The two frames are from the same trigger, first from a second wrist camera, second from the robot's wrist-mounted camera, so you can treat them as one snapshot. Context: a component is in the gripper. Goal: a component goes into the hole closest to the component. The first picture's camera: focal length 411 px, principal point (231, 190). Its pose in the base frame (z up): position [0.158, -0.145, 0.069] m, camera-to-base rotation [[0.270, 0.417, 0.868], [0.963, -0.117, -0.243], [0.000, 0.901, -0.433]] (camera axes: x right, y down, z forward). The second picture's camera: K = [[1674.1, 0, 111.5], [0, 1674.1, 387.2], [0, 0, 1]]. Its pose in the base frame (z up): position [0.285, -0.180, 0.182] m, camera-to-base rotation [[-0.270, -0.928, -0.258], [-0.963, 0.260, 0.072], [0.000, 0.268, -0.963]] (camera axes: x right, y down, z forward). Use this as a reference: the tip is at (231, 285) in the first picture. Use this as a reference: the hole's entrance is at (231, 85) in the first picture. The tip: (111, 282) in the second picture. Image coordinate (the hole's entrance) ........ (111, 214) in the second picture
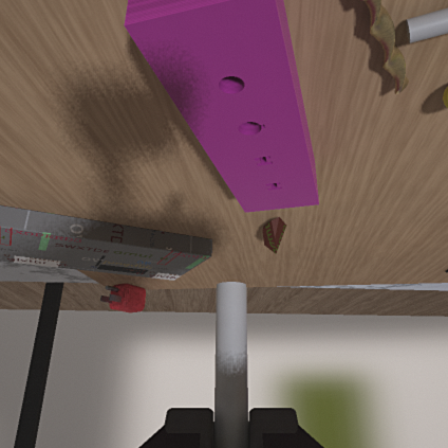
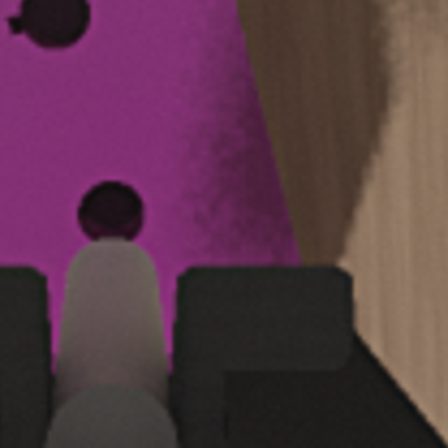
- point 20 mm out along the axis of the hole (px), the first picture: (231, 141)
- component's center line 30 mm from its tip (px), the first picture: (231, 423)
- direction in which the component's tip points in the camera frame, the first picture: [0.00, -0.90, 0.43]
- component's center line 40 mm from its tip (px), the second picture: (111, 422)
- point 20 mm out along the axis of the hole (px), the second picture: (111, 246)
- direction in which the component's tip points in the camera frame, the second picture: [0.00, -0.27, 0.96]
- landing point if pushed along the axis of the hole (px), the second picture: (111, 177)
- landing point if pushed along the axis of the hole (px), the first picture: (231, 94)
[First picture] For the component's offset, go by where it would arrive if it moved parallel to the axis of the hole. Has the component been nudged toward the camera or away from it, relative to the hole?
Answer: Away from it
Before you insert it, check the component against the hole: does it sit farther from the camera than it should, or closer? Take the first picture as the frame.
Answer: Farther
